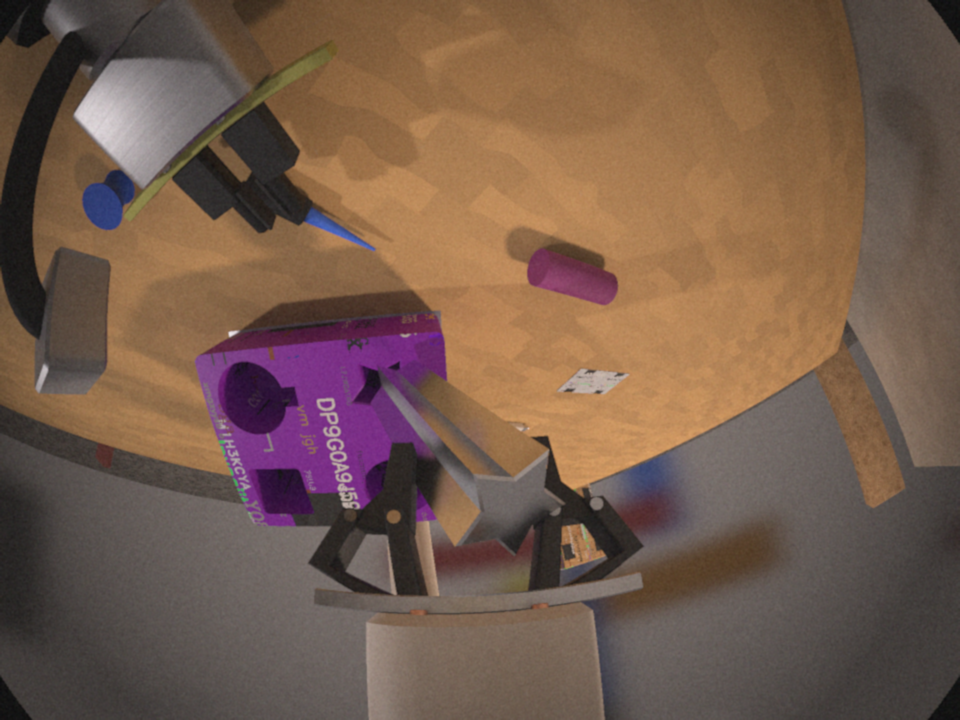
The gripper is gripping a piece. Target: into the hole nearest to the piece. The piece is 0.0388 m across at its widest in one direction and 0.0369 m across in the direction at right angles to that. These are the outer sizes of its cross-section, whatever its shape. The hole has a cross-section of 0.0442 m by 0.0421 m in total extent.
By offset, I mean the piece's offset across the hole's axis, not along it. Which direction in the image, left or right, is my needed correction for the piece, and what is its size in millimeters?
Left, 10.1 mm

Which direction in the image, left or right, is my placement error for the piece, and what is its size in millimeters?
Right, 10.1 mm

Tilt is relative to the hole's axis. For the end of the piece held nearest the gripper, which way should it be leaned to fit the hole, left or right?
left

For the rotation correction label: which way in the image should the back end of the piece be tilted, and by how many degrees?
Left, 14°

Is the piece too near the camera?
Yes

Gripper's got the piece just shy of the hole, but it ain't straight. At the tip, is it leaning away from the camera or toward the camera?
Away

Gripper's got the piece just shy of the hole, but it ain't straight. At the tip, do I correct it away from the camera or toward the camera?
Toward

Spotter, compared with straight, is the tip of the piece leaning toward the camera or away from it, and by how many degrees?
Away from the camera, 10°
